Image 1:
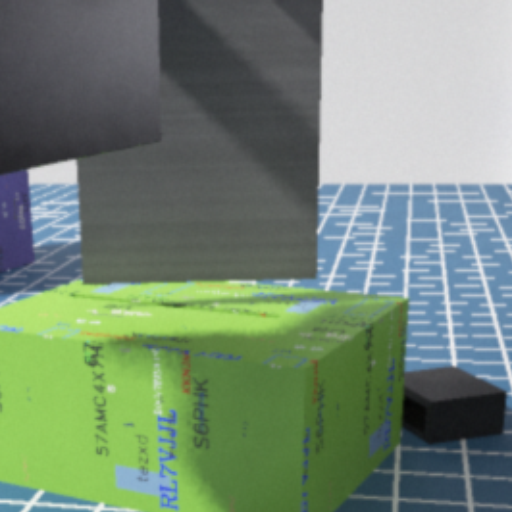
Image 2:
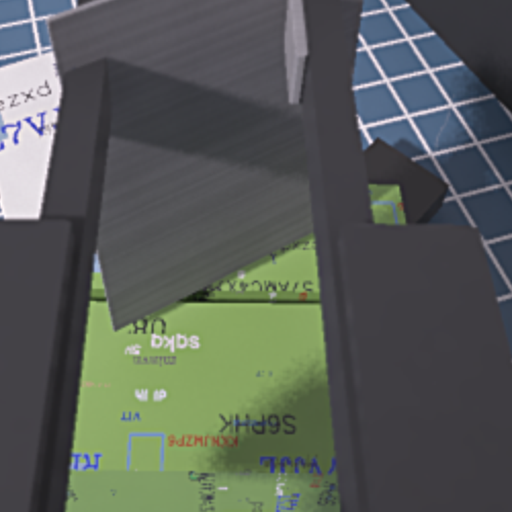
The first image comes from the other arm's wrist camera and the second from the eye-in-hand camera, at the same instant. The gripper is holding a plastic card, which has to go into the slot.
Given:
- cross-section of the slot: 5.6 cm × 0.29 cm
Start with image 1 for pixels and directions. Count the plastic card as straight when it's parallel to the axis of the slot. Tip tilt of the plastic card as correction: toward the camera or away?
As correction, the tip should be tilted 2.6° away from the camera.
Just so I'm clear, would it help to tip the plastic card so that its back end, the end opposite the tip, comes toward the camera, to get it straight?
Yes
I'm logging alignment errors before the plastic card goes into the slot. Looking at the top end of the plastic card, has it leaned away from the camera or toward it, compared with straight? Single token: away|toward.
away
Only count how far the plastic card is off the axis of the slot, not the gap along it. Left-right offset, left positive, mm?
-7 mm
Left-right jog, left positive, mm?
7 mm
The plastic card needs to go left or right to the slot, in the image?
Left
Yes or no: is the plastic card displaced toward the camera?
Yes
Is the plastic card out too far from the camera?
No
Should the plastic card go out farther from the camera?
Yes
